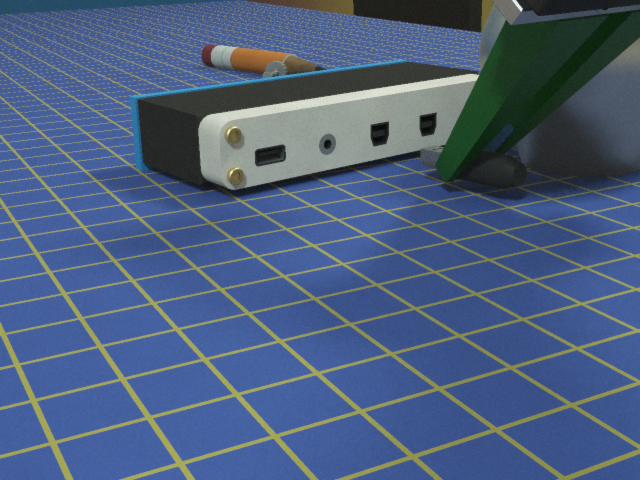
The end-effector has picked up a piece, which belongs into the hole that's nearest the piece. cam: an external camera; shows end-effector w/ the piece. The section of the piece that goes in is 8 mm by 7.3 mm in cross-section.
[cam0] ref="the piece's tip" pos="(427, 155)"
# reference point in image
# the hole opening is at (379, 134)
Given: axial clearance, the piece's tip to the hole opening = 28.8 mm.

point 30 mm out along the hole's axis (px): (429, 145)
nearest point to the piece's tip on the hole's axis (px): (427, 145)
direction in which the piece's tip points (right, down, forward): [-0.63, -0.22, 0.75]
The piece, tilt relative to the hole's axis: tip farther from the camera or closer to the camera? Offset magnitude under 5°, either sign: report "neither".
neither
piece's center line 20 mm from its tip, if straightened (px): (463, 165)
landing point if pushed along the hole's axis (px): (379, 144)
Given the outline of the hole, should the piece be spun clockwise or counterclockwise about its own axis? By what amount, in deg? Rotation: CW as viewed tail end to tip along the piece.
0°
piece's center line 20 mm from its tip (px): (464, 163)
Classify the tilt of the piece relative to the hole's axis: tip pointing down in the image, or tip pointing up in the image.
down
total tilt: 2°
